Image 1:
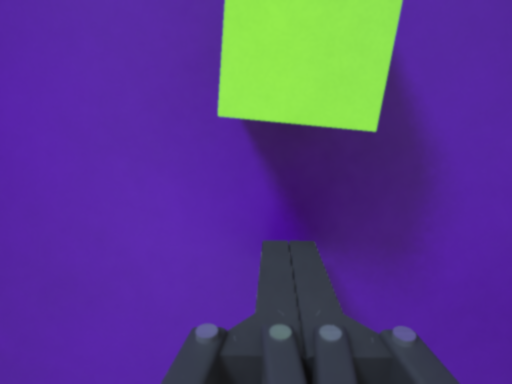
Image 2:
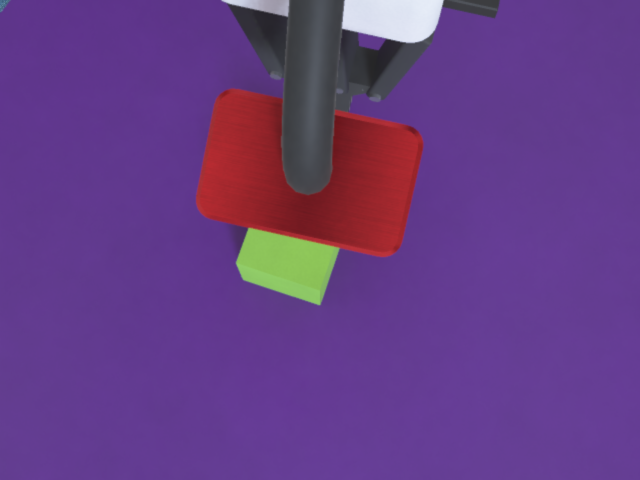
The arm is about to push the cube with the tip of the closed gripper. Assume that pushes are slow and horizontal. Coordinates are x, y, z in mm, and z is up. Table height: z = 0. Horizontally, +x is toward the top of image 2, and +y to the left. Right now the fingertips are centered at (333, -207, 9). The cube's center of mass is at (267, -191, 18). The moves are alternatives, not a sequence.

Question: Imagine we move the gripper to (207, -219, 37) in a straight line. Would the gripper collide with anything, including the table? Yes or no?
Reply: Yes

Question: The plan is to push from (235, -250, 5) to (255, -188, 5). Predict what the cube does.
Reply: It slides, and turns clockwise by about 35° (seen from above).

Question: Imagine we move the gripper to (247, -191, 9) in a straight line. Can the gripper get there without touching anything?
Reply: No

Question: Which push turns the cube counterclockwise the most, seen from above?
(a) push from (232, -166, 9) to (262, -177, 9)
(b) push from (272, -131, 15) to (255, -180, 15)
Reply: (b)

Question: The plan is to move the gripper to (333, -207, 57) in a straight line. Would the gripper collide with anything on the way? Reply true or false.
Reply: false
